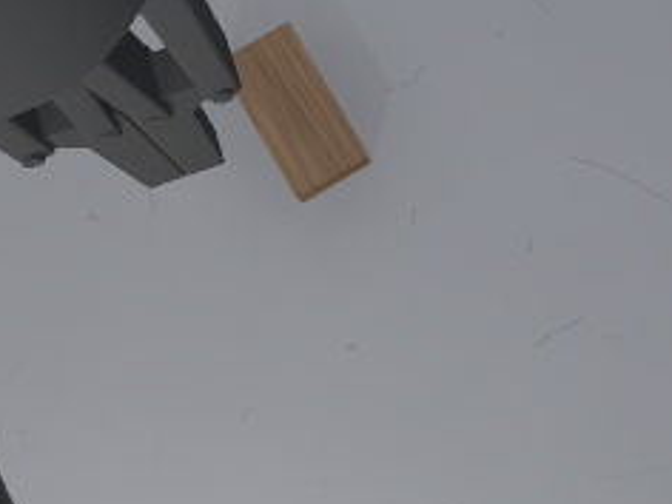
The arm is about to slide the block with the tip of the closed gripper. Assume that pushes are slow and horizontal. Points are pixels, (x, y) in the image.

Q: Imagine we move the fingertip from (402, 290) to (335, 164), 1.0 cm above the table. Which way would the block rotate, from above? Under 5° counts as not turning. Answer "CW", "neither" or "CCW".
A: neither
